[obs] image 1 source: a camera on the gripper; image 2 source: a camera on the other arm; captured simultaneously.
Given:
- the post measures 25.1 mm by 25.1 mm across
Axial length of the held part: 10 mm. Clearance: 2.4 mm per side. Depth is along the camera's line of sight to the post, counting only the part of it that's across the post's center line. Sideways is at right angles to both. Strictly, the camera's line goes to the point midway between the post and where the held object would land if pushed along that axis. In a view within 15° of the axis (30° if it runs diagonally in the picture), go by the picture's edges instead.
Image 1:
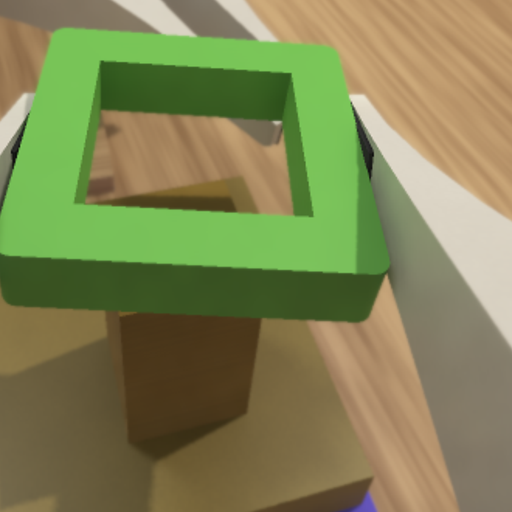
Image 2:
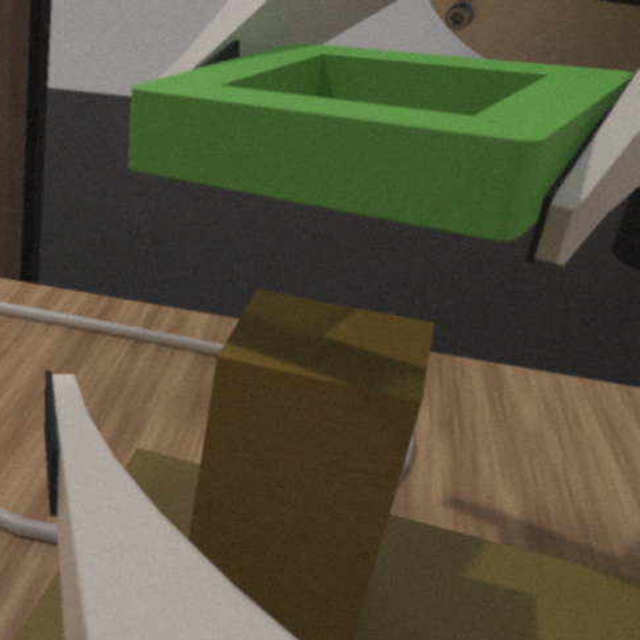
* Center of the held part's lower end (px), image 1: (190, 180)
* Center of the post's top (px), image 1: (176, 241)
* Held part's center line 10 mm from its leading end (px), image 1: (195, 130)
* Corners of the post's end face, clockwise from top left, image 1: (94, 202), (223, 179), (267, 284), (119, 316)
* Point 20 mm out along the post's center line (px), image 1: (178, 161)
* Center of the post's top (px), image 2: (330, 338)
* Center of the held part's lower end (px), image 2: (372, 160)
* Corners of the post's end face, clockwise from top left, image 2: (257, 289), (434, 322), (422, 401), (217, 356)
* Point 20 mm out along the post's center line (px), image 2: (362, 195)
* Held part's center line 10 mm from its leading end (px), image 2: (385, 80)
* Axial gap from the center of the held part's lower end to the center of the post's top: 2.3 cm
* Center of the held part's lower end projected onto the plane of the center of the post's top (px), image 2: (336, 319)
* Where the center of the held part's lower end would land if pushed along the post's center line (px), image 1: (187, 273)
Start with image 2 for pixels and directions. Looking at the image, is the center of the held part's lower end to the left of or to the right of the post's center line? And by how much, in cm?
0.0 cm
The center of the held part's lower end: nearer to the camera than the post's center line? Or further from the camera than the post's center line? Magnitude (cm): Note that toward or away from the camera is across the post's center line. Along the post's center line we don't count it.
Further, 0.7 cm
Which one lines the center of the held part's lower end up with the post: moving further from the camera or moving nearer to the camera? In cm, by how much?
Nearer, 0.7 cm
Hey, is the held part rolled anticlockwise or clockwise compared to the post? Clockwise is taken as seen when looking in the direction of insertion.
Clockwise
